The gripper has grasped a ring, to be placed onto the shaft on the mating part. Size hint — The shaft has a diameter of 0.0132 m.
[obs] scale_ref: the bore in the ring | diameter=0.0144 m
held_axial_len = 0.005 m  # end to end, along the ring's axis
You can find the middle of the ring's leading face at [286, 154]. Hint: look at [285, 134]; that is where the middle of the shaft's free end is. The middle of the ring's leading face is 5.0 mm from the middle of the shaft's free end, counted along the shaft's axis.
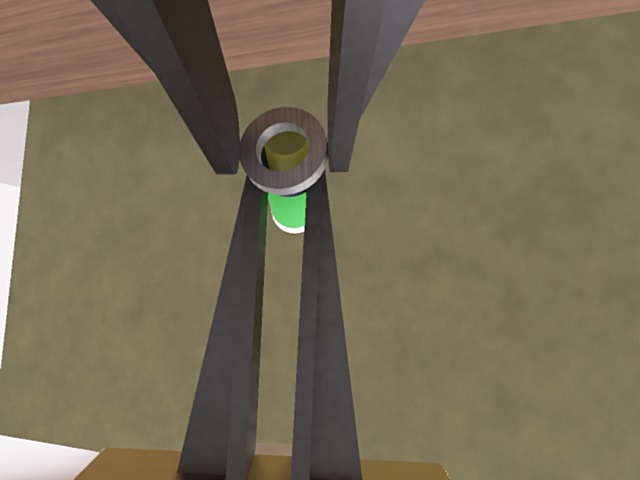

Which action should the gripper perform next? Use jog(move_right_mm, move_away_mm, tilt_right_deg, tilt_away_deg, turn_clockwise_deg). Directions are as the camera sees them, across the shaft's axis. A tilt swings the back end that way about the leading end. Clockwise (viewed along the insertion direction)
jog(0.5, 8.8, 9, -2, 0)
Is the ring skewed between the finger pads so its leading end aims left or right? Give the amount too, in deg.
9° right
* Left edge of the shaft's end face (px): [262, 136]
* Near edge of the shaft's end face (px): [287, 154]
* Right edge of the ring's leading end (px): [328, 146]
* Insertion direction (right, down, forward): [-0.01, 0.26, 0.97]
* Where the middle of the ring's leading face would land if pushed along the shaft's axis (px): [287, 162]
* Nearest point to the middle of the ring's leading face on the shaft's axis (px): [283, 125]
